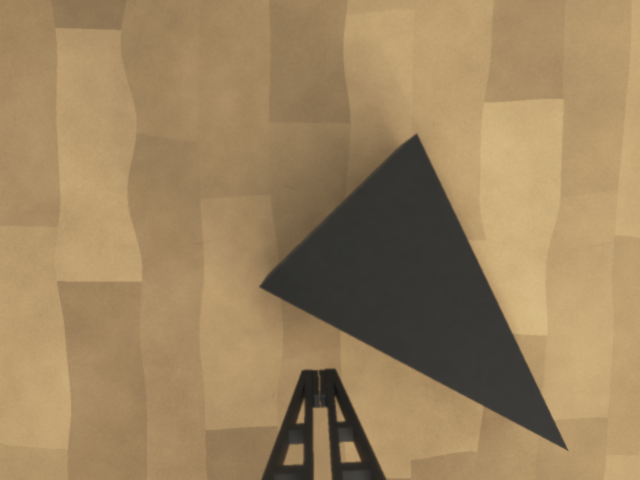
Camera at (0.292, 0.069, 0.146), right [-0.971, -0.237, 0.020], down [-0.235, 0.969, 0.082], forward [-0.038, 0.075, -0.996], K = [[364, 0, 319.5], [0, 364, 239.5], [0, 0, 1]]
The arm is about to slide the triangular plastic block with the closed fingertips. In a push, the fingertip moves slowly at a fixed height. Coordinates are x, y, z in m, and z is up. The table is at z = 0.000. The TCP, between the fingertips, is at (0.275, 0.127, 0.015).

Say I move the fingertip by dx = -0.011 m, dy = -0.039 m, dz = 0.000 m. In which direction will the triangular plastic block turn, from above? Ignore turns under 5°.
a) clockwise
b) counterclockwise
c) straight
a

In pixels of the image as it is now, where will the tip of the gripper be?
(372, 279)

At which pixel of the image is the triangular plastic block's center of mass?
(408, 287)

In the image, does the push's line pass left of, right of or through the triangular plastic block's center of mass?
Left of it

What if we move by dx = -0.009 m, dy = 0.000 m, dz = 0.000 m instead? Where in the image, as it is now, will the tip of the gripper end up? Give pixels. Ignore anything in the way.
(342, 380)

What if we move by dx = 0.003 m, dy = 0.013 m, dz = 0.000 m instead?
(304, 405)
